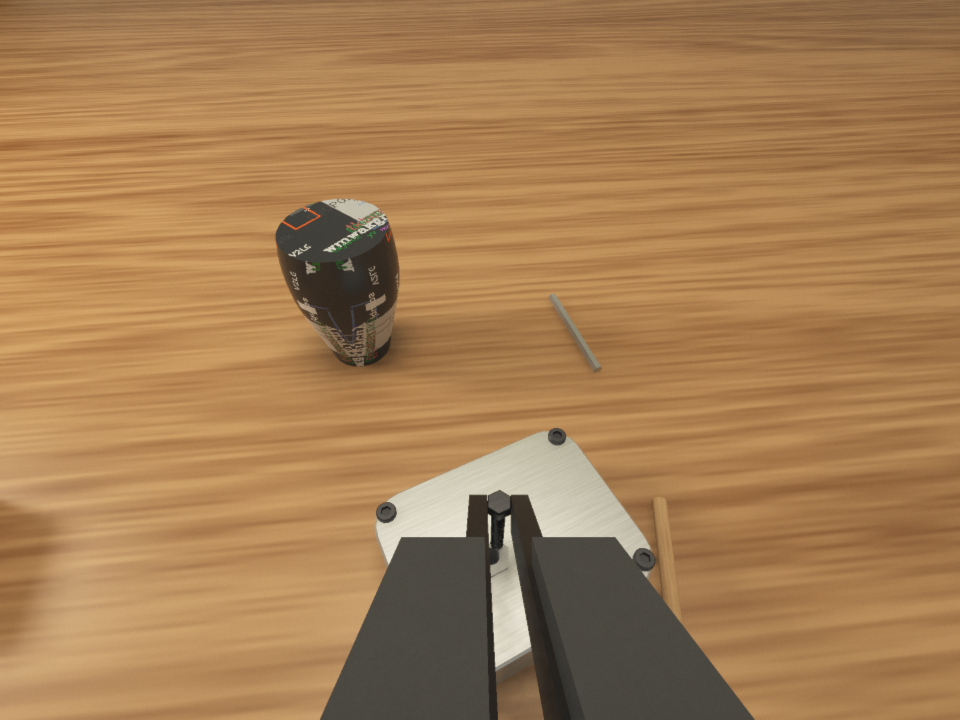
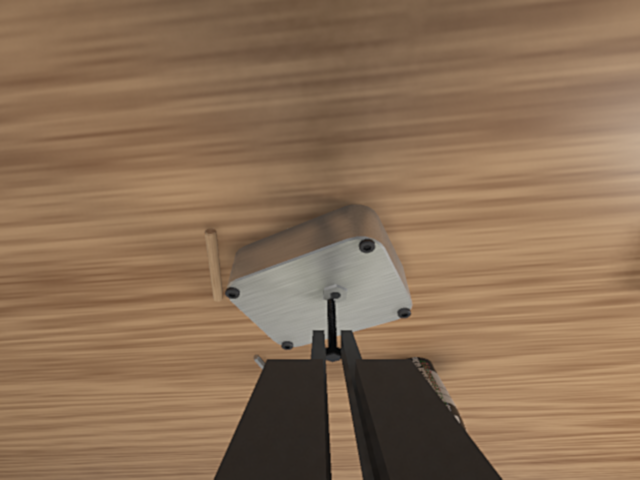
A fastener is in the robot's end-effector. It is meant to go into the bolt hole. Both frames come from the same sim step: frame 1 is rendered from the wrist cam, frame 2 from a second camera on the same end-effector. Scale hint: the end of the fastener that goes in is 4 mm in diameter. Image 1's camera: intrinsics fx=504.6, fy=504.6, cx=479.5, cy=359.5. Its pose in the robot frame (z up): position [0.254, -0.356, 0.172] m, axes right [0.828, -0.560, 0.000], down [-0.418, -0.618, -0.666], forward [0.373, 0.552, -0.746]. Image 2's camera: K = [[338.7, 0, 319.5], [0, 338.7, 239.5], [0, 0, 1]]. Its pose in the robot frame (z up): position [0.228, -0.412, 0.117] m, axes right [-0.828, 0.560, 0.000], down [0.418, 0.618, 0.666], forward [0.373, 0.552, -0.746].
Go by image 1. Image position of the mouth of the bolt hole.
(491, 556)
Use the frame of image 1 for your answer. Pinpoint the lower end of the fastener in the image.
(496, 543)
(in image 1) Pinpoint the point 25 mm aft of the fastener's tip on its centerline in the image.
(499, 506)
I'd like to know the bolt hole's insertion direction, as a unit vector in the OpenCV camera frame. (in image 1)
[0.00, 0.67, 0.75]
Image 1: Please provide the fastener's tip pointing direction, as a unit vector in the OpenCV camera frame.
[0.00, 0.67, 0.75]
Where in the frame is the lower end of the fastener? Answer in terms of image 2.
(331, 300)
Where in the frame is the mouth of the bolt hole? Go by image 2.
(335, 295)
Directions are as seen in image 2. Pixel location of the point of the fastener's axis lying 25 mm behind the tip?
(332, 352)
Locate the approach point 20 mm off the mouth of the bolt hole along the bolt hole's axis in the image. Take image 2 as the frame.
(336, 335)
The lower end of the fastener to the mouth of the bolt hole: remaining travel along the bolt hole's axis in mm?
0 mm
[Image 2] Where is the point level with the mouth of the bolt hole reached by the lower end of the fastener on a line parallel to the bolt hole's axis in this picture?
(331, 300)
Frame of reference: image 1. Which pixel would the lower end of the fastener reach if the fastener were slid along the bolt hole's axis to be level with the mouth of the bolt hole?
(496, 544)
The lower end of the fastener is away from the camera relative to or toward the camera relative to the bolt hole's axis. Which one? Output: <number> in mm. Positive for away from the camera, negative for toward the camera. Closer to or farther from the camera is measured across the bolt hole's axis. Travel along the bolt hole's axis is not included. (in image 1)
4
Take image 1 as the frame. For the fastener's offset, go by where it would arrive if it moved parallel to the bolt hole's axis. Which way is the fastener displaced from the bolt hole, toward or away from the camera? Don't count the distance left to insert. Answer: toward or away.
away
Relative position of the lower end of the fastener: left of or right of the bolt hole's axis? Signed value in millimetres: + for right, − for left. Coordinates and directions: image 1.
1
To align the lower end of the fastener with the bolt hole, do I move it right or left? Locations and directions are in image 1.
left
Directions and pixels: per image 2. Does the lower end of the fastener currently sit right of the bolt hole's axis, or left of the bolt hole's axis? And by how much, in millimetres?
left, 2 mm
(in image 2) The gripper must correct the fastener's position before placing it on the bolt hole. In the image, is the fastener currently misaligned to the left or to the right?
To the left
